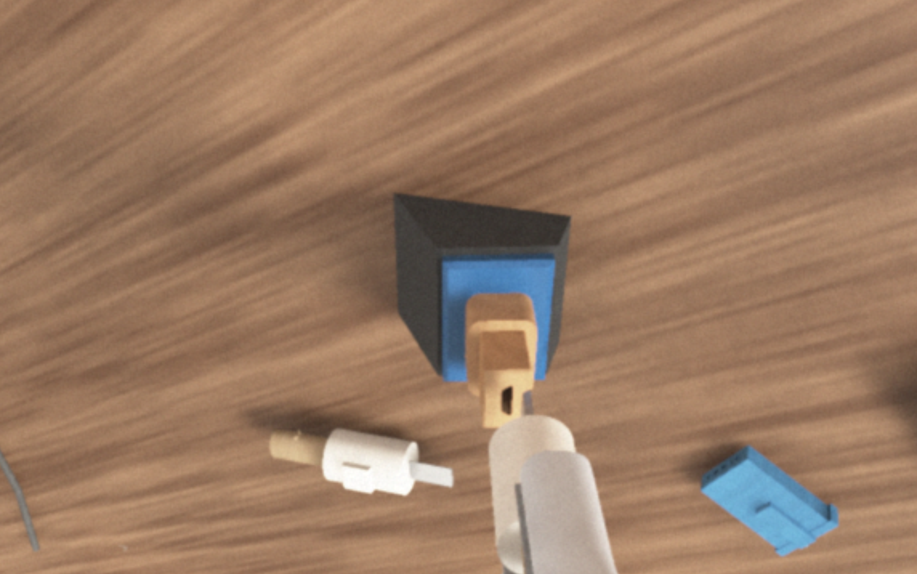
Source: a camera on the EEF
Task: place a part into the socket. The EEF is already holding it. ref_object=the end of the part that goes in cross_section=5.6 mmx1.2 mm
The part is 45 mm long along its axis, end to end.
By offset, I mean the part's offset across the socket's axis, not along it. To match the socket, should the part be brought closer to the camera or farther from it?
Farther
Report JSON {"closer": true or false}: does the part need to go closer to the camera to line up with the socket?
{"closer": false}
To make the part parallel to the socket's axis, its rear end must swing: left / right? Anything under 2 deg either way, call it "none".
none
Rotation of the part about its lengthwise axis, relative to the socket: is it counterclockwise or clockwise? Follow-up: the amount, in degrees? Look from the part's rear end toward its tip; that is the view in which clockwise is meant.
Clockwise, 2 deg
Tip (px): (524, 402)
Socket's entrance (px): (506, 400)
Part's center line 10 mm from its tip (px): (530, 445)
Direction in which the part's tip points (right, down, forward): [0.02, -0.63, 0.78]
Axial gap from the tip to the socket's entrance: 5.8 mm
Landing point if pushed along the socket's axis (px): (521, 379)
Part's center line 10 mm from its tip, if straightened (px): (531, 445)
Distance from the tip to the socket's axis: 4.8 mm
